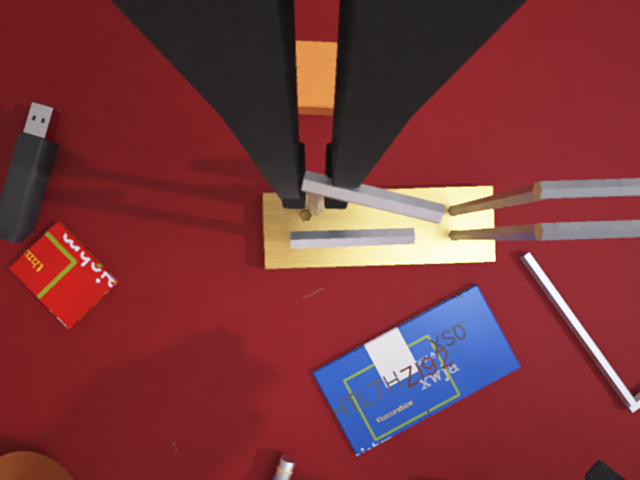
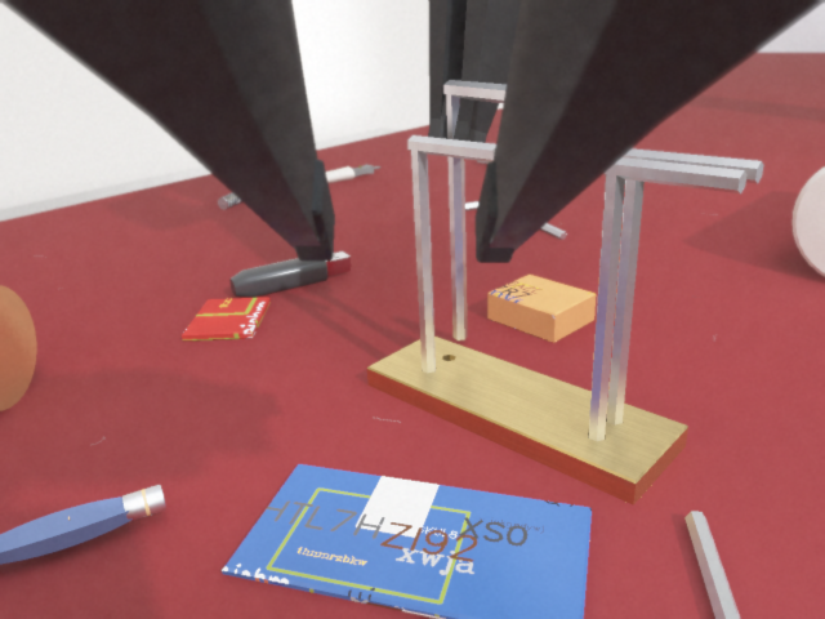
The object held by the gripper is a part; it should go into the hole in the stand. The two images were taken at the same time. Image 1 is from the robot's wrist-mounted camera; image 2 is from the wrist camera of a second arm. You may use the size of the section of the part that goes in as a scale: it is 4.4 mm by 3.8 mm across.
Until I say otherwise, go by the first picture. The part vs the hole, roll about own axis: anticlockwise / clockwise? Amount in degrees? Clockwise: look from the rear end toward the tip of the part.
15 degrees clockwise
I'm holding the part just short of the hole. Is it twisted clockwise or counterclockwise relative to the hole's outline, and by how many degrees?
Clockwise, 15 degrees.
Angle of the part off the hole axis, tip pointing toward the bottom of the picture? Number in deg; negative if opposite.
0
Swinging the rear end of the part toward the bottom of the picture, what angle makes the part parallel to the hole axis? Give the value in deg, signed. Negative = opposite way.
0
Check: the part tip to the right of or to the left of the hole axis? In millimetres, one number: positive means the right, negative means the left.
3.8
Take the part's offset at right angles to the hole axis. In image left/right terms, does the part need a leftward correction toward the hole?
Yes
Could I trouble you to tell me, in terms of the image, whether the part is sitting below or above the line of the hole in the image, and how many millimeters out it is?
Above, 1.4 mm
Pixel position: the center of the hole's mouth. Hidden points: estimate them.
(305, 215)
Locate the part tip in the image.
(315, 210)
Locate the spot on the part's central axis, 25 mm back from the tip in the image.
(315, 204)
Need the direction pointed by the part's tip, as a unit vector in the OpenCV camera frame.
[-0.01, 0.01, 1.00]
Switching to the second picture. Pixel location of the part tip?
(460, 337)
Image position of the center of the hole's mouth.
(448, 357)
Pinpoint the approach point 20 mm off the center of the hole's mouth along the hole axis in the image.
(446, 299)
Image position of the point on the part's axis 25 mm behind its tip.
(458, 260)
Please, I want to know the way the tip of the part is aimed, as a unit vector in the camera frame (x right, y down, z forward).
[0.05, 0.92, 0.40]
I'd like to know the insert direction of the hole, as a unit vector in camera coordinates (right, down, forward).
[0.05, 0.91, 0.40]
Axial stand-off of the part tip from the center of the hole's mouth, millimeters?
7.7 mm
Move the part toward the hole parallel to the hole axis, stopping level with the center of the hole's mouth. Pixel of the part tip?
(460, 359)
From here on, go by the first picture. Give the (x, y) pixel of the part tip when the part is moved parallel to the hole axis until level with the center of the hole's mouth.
(315, 212)
